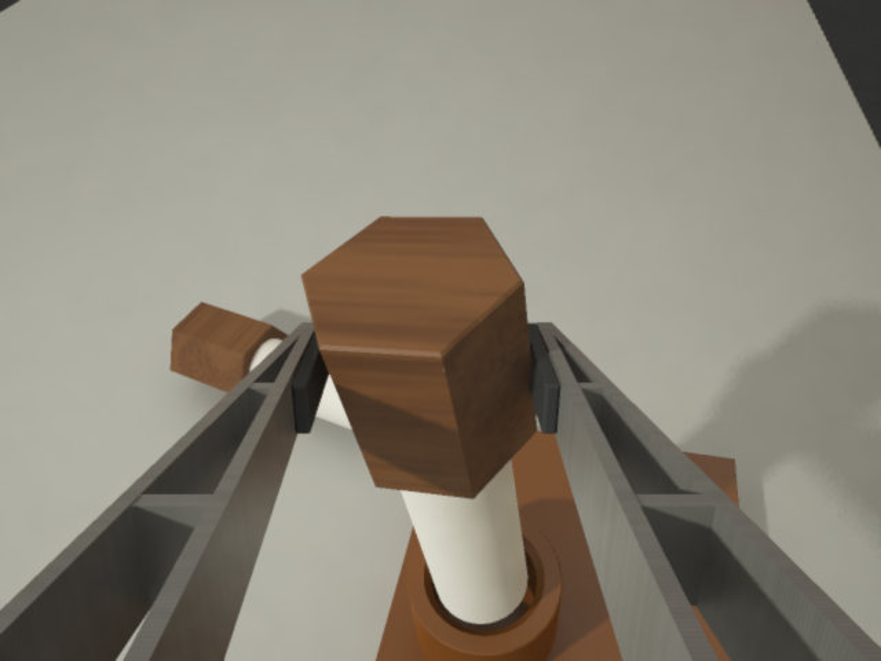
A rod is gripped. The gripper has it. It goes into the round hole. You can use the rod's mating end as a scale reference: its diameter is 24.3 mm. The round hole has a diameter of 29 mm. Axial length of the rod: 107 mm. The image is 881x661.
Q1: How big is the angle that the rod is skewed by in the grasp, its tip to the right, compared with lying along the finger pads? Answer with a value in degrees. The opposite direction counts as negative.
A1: 9
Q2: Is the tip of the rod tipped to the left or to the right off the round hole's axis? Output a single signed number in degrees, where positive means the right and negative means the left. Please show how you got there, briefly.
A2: Tip at [482, 580]
50 mm back along its center line: [456, 477]
If it were straight, that would be at [477, 474]
The difference has a component of 21.4 px to the left
At about 4.67 px/mm, that's 21.4 / 4.67 = 4.6 mm
Its rear end leans asin(4.6 / 50) = 5° that way, so its tip points to the right
Answer: 5
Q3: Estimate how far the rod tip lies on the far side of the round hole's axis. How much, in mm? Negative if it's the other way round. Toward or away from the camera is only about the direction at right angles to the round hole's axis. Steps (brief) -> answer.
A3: Tip at [482, 580], round hole at [483, 574]
Gap along the axis ≈ 3.5 mm
Pushed straight in, it lands at [482, 586]
Its miss has a component of 11.7 px nearer to the camera
Scale that way ≈ 3.54 px/mm
Offset = 11.7 / 3.54 = 3.3 mm
Answer: -3.3
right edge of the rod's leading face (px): [521, 578]
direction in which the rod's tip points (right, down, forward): [0.16, 0.69, 0.70]
